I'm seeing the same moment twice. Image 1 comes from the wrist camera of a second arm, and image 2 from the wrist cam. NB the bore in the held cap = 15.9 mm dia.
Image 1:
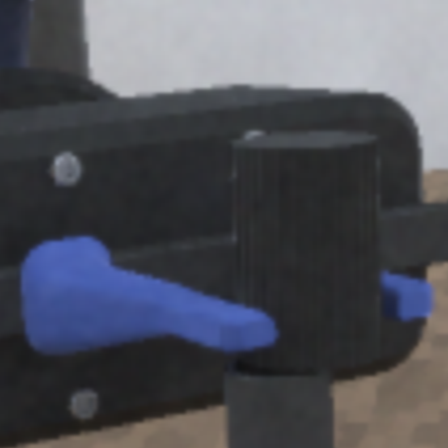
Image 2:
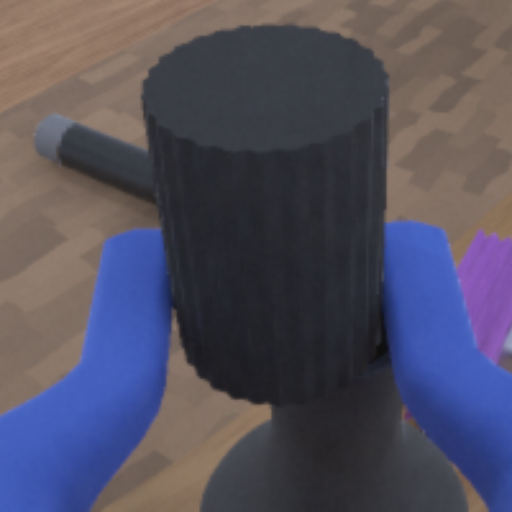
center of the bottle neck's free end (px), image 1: [277, 365]
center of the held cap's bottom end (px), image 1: [309, 353]
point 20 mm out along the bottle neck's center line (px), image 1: [270, 222]
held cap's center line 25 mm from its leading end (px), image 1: [305, 175]
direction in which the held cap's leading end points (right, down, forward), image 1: [0.05, 0.99, 0.15]
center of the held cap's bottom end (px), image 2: [280, 329]
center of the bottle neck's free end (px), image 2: [338, 325]
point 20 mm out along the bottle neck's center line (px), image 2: [339, 176]
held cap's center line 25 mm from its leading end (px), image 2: [267, 130]
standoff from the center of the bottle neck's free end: 0.7 mm
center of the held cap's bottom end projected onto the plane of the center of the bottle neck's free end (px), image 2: [280, 333]
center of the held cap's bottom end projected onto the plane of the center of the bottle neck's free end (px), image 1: [310, 358]

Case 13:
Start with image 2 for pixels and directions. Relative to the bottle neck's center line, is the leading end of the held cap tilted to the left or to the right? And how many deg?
right, 1°

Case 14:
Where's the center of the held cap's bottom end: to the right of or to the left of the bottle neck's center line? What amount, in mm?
left, 5.8 mm

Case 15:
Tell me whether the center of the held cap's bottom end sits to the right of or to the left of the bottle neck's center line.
left

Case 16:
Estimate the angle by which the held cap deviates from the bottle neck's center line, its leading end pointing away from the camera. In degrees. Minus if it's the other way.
0

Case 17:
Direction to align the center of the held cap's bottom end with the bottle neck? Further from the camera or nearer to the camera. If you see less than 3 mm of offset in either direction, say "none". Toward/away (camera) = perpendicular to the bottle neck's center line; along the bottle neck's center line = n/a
none

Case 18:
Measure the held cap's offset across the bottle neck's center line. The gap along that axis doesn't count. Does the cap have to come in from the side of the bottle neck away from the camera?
No

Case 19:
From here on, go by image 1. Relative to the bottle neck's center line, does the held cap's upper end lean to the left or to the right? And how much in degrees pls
right, 1°

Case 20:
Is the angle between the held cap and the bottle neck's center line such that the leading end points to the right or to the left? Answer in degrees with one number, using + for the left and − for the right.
1
